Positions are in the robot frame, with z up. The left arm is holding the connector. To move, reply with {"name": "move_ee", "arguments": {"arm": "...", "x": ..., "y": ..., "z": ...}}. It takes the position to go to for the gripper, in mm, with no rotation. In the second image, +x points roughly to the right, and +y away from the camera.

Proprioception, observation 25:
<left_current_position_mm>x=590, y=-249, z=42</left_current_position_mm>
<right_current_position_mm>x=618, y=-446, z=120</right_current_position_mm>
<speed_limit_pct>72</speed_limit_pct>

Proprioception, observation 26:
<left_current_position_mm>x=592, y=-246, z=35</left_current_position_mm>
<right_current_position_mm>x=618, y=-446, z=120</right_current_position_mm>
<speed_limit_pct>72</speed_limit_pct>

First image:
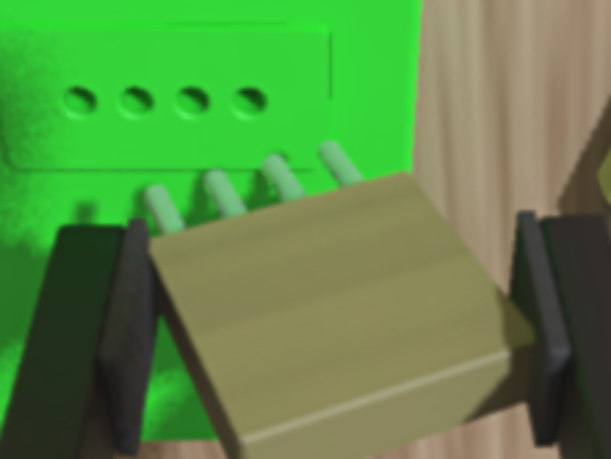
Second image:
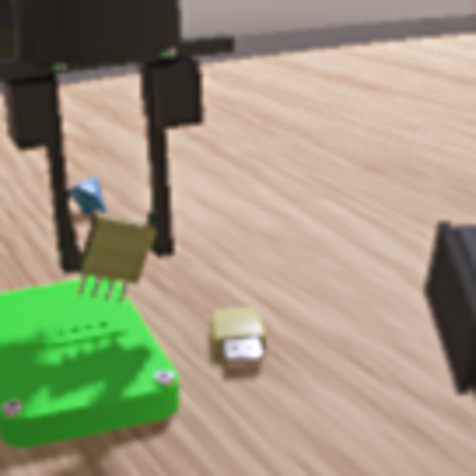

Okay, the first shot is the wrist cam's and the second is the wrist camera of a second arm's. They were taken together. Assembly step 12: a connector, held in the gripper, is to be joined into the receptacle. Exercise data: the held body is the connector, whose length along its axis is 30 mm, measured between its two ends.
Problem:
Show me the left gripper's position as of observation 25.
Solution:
x=590, y=-249, z=42
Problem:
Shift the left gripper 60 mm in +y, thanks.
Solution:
{"name": "move_ee", "arguments": {"arm": "left", "x": 592, "y": -186, "z": 35}}
